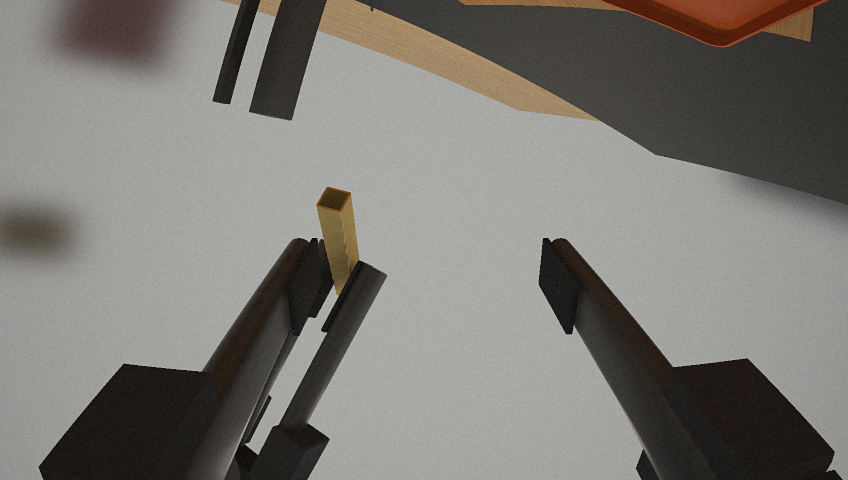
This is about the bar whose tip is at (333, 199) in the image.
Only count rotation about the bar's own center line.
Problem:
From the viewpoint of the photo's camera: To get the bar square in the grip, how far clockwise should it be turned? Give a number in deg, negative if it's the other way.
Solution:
14

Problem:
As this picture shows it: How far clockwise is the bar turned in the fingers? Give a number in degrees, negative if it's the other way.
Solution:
-14

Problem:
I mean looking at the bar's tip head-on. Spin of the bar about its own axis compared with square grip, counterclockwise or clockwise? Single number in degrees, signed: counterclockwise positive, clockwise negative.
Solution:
14
